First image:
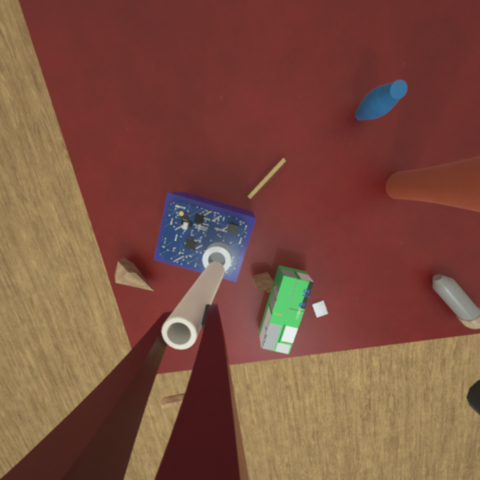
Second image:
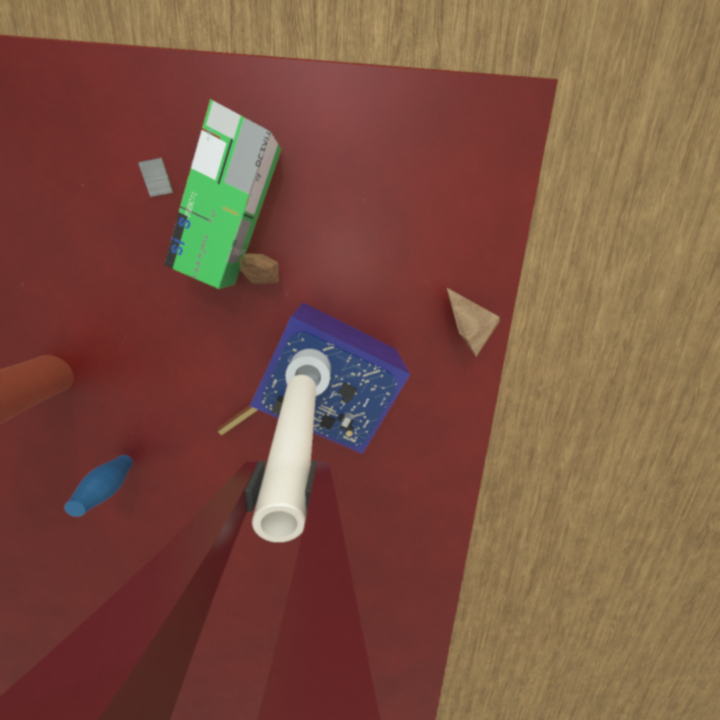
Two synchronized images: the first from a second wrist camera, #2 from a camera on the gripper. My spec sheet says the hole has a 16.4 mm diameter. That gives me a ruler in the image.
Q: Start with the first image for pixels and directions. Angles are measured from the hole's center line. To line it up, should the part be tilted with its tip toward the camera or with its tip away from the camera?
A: Tilt it 2° with its tip toward the camera.

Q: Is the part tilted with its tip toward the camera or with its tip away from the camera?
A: It's tilted 2° with its tip away from the camera.

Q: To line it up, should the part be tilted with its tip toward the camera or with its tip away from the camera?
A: Tilt it 2° with its tip toward the camera.

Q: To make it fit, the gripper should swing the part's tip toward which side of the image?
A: Left

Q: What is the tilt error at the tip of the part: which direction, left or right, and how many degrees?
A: Right, 4°

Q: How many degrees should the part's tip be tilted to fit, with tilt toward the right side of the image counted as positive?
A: -4°

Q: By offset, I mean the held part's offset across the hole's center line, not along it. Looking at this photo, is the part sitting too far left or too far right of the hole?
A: It's sitting too far right.

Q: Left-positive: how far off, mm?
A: -2 mm

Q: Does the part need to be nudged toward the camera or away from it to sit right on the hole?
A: Toward it

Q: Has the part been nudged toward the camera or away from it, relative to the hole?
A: Away from it

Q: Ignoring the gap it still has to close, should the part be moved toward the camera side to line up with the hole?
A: Yes
